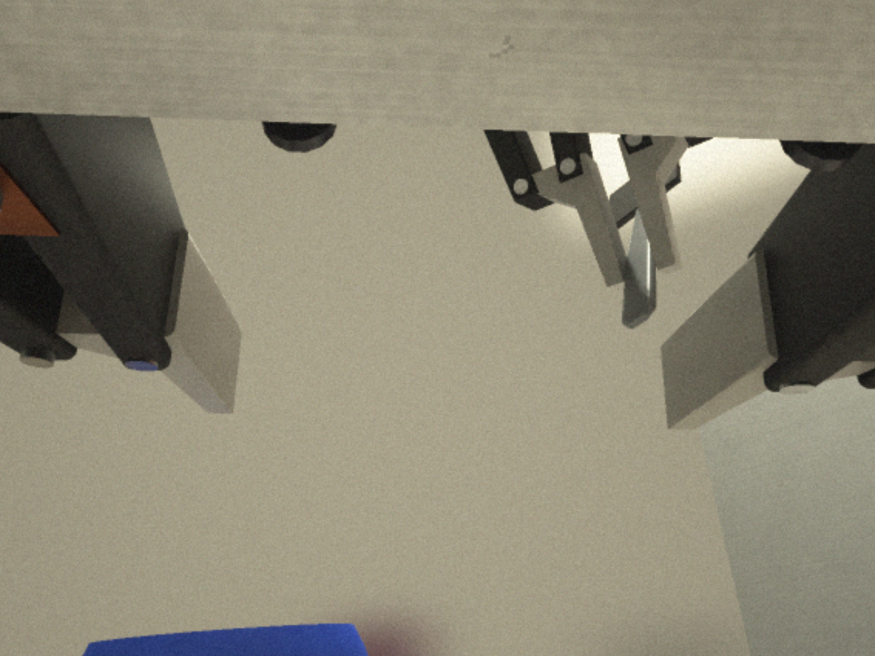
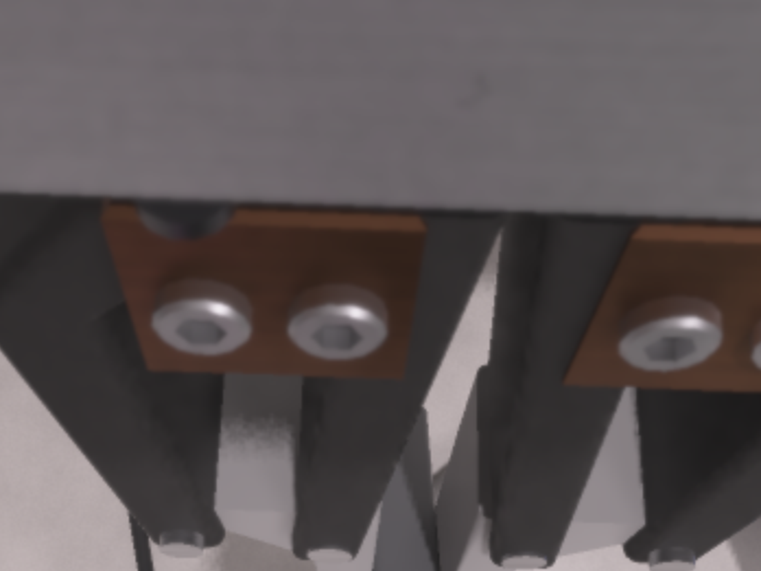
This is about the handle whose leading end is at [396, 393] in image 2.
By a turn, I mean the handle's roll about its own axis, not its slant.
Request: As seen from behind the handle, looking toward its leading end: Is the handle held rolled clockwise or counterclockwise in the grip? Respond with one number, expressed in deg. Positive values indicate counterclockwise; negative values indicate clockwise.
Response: -18

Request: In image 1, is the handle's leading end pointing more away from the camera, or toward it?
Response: Toward

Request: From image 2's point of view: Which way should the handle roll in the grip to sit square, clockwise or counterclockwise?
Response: Counterclockwise

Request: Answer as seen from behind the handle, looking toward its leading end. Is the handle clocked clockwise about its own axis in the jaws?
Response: Yes
